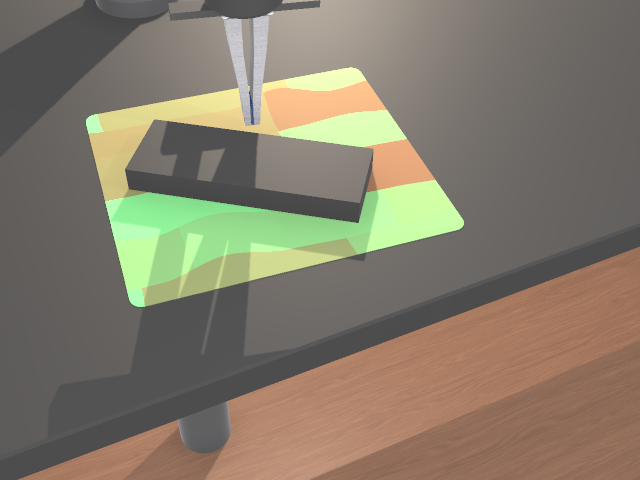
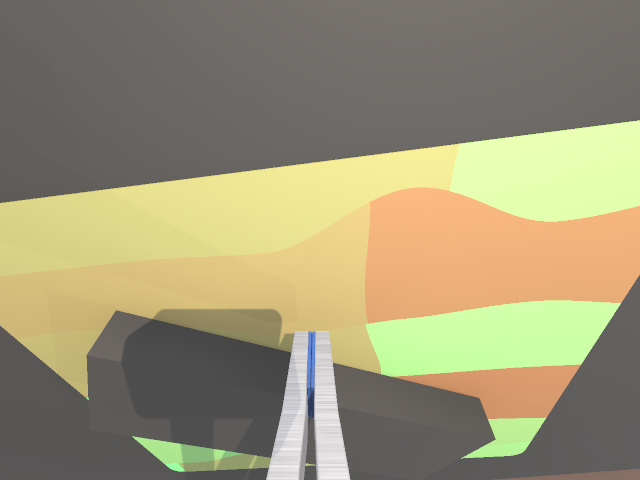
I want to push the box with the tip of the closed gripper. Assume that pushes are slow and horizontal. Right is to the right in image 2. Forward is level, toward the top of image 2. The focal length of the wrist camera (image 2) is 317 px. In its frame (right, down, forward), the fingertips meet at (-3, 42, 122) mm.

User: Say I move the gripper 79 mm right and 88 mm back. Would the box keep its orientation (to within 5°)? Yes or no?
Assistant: No

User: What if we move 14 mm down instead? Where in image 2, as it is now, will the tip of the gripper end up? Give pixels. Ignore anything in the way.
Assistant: (313, 319)
